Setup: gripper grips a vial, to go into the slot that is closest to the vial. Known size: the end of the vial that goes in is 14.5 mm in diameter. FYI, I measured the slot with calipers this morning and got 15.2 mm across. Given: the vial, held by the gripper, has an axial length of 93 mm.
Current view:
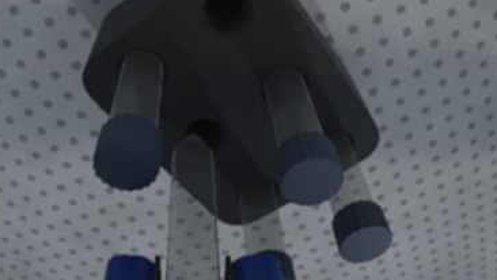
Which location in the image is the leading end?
[192, 137]
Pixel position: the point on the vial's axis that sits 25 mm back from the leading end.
[192, 177]
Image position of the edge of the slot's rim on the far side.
[204, 153]
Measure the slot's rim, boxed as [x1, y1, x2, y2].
[184, 121, 224, 153]
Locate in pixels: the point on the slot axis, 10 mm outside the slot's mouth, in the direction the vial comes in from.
[205, 153]
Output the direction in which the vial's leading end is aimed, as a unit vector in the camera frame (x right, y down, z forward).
[0.00, -0.39, 0.92]
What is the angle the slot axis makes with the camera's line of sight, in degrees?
36.7
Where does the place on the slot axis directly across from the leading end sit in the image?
[204, 138]
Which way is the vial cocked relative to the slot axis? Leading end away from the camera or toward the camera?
away
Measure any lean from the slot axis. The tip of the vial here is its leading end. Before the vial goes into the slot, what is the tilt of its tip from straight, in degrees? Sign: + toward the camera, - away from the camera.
-3.8°
